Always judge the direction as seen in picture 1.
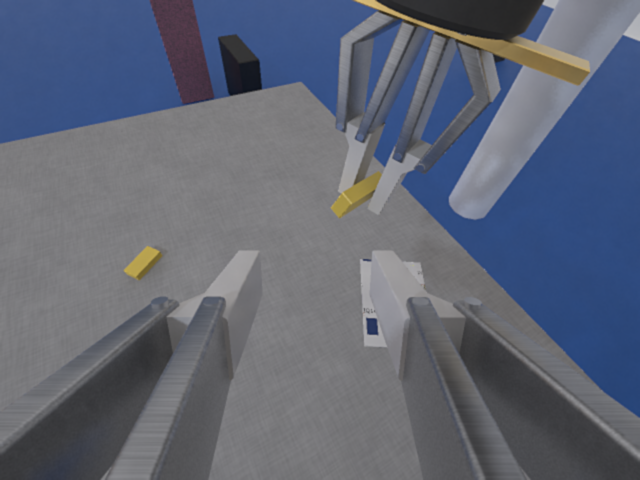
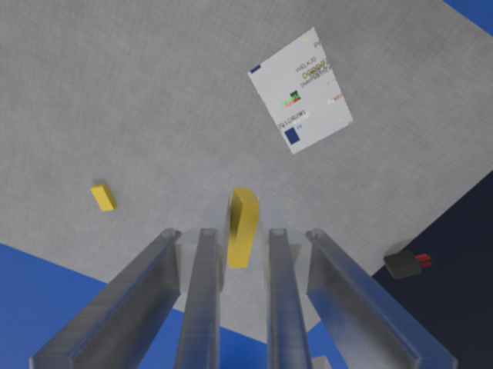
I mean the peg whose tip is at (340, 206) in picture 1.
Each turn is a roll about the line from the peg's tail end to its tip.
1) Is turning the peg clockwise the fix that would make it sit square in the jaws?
no

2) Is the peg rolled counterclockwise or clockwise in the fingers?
clockwise
